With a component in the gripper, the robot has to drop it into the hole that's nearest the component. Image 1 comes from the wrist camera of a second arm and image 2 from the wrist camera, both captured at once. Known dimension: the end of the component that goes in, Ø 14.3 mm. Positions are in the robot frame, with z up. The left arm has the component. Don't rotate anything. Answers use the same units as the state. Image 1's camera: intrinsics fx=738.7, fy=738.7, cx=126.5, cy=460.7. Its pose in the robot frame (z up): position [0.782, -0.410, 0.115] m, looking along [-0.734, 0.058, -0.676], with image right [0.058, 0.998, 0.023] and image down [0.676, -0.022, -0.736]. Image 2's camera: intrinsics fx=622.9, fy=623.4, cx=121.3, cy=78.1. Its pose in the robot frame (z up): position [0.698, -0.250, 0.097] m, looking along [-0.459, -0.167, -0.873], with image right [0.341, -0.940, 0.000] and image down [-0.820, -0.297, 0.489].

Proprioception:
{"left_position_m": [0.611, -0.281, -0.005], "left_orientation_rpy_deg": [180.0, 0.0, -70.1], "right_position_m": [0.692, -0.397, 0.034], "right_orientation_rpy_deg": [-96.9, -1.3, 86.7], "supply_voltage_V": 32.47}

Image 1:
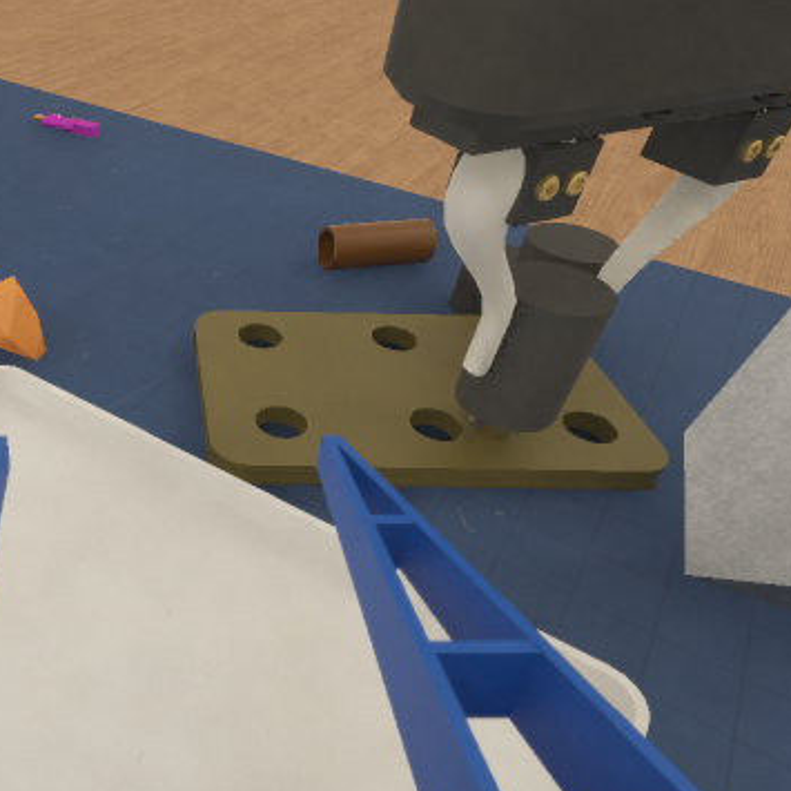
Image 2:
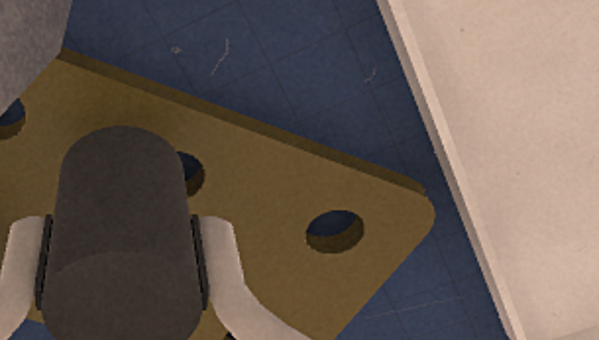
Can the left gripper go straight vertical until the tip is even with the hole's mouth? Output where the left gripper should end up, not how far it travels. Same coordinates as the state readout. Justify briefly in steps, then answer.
Now at [0.611, -0.281, -0.005]
Move by [0.000, 0.000, -0.002]
x: 0.611 + 0.000 = 0.611
y: -0.281 + 0.000 = -0.281
z: -0.005 - 0.002 = -0.007
Answer: [0.611, -0.281, -0.007]
